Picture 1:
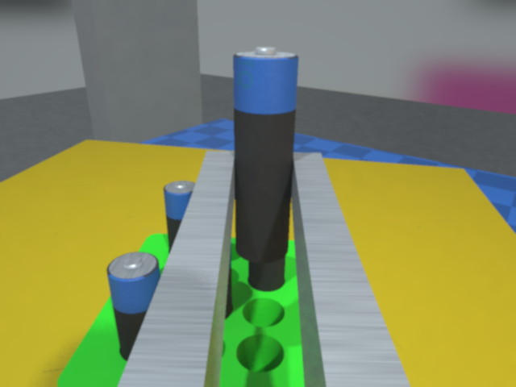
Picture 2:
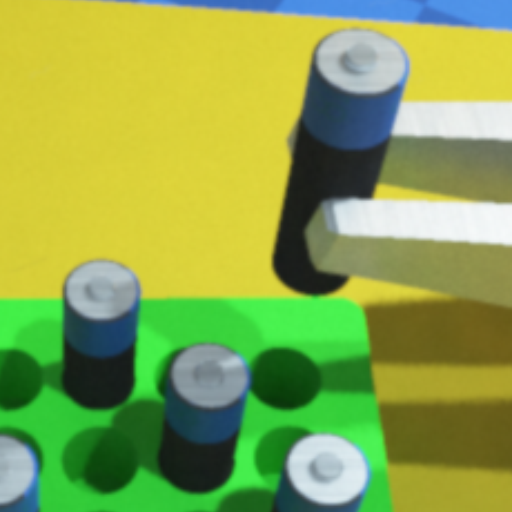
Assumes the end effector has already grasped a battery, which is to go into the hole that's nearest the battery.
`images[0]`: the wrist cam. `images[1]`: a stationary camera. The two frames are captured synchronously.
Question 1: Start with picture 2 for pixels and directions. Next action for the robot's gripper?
It's lined up and straight, so slide it straight in.
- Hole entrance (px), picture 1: [260, 352]
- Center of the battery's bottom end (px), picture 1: [261, 249]
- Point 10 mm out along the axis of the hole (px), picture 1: [260, 327]
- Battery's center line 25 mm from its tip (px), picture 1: [263, 162]
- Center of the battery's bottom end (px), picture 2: [311, 265]
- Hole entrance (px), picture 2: [283, 378]
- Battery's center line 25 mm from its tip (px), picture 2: [334, 172]
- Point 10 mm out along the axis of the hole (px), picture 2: [290, 350]
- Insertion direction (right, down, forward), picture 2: [0.02, 0.56, 0.83]
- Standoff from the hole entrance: 37.9 mm
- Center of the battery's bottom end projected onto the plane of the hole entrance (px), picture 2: [284, 379]
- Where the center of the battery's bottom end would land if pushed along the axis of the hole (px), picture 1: [259, 352]
